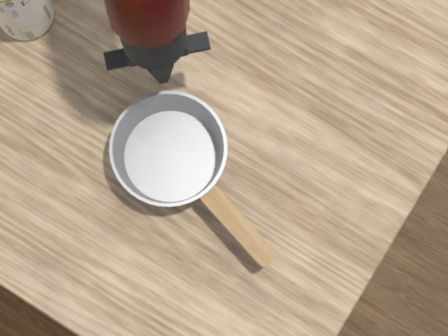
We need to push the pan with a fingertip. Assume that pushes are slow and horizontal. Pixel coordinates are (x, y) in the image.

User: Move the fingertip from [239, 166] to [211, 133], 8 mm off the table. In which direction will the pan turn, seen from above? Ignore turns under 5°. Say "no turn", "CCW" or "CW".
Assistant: CCW
